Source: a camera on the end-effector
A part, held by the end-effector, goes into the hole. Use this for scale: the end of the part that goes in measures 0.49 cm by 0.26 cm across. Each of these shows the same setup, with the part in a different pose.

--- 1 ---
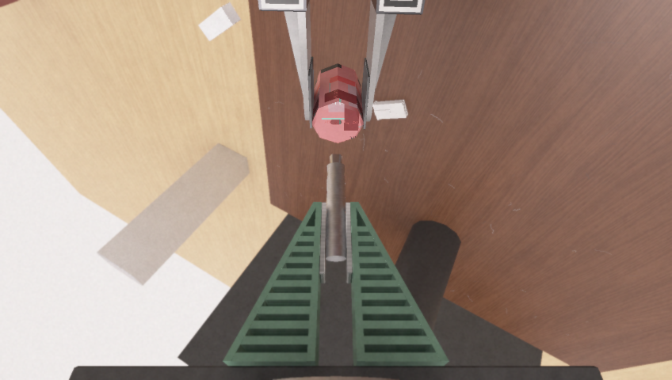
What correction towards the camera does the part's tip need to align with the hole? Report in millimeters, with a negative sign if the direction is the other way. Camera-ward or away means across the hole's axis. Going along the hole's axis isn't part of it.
0
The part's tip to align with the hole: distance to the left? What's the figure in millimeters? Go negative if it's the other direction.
0
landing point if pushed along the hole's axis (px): (335, 122)
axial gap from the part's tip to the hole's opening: 22 mm

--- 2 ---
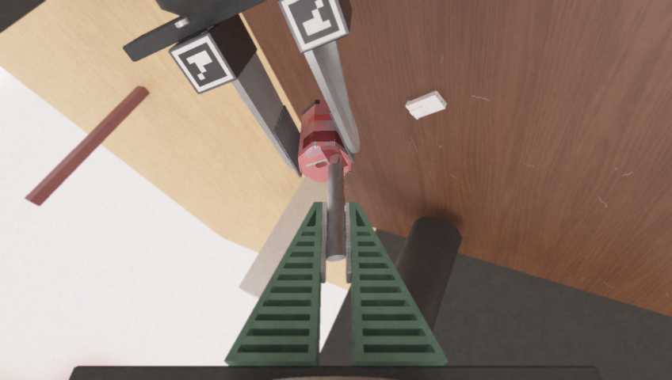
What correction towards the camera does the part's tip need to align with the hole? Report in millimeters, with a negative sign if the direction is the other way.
-5
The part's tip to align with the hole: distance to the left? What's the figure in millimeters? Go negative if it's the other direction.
6
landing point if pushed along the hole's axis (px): (335, 156)
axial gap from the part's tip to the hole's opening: 0 mm

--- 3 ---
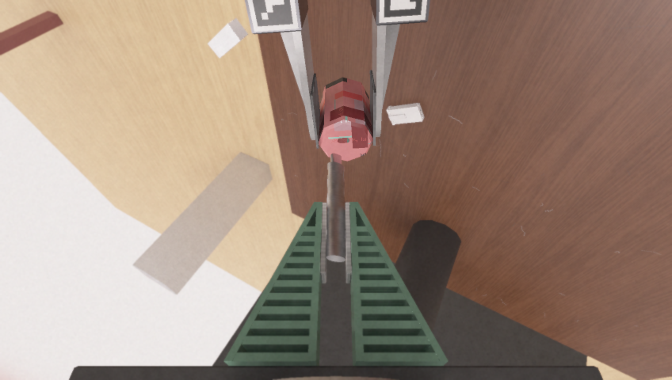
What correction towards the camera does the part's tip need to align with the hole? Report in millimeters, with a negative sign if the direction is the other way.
0
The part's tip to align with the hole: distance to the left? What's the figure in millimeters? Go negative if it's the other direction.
-3
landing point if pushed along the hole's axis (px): (336, 141)
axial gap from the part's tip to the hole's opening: 9 mm

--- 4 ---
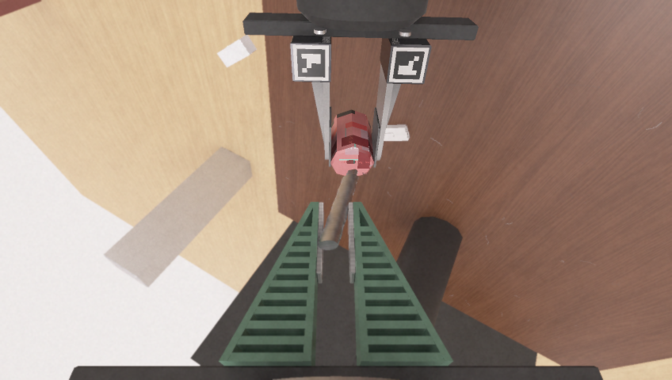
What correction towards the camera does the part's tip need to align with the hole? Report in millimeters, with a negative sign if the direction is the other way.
-25
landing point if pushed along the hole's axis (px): (350, 127)
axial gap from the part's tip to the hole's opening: 30 mm

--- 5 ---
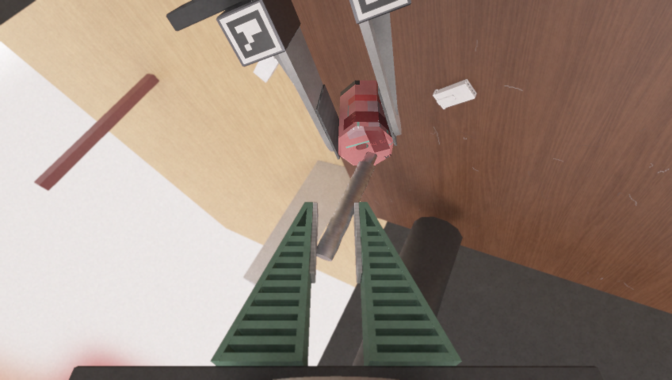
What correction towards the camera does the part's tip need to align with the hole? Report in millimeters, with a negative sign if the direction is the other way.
0
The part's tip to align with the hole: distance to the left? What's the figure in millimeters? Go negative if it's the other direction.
4
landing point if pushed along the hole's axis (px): (371, 146)
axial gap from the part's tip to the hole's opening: 5 mm
